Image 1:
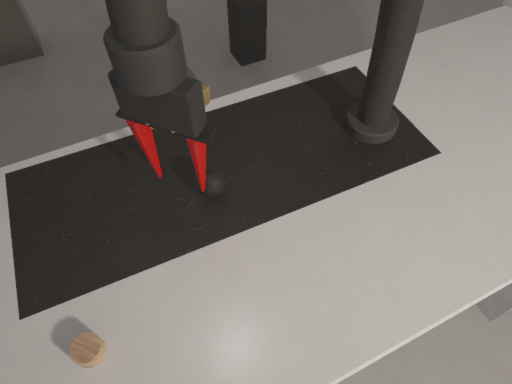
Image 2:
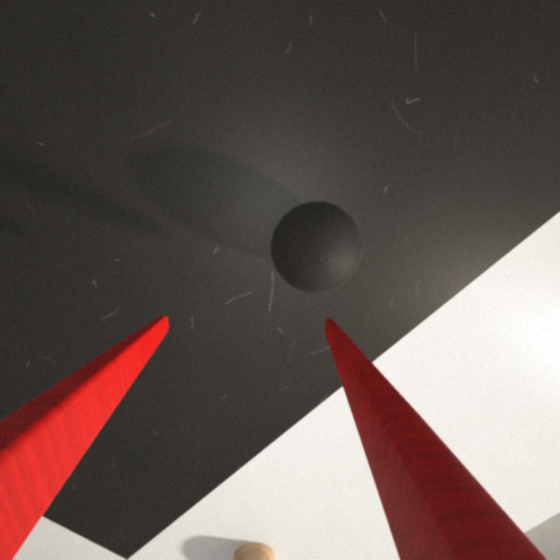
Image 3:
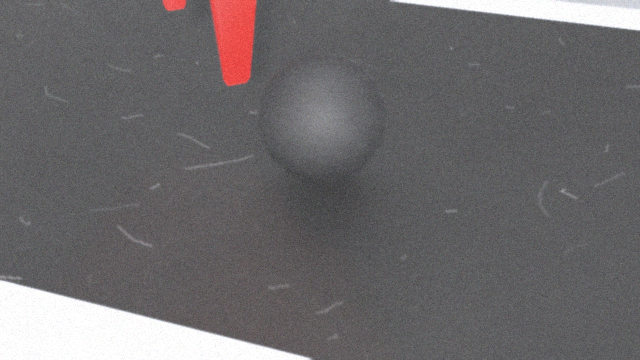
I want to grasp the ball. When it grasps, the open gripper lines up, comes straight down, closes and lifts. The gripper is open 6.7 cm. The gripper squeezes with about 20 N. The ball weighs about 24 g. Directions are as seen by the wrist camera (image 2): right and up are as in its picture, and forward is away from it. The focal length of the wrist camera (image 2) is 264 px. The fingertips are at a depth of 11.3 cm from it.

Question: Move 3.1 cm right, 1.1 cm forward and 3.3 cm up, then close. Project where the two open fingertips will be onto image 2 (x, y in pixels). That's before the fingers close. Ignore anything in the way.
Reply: [244, 247] and [385, 250]

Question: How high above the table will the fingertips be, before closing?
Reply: 2.2 cm

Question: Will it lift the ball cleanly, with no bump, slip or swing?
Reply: Yes
